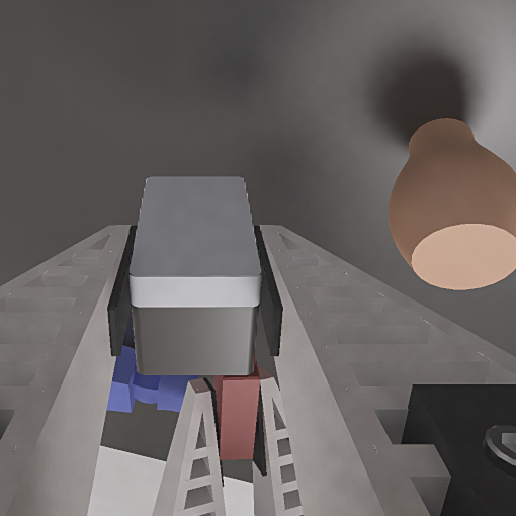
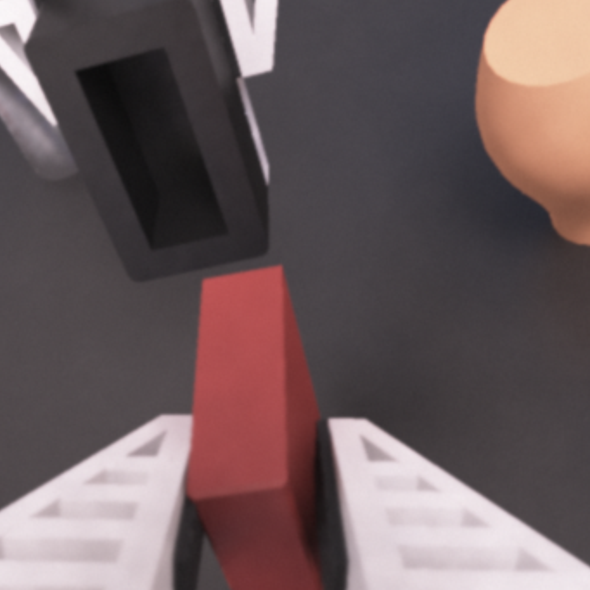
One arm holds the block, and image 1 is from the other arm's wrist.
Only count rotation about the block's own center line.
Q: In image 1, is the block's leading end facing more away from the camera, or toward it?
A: Toward

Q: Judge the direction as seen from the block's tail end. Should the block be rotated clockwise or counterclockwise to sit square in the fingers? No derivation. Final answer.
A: Clockwise

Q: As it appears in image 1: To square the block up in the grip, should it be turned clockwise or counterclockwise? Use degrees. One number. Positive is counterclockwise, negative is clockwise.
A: 13

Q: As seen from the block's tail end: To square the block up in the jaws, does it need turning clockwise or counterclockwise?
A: Clockwise
